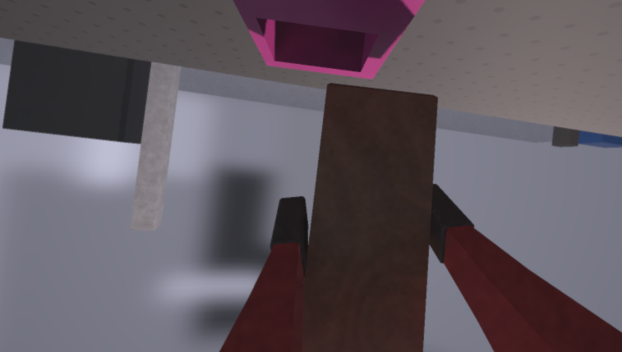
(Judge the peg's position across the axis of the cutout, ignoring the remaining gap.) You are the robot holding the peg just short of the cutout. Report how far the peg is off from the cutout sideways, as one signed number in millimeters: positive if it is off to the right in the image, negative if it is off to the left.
+25.0 mm

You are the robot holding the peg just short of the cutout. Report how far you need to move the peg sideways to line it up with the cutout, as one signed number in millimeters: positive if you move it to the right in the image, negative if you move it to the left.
-25.0 mm

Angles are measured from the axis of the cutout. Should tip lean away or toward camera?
toward

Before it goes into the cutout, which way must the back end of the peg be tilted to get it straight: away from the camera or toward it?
The back end must be tilted 7° away from the camera.
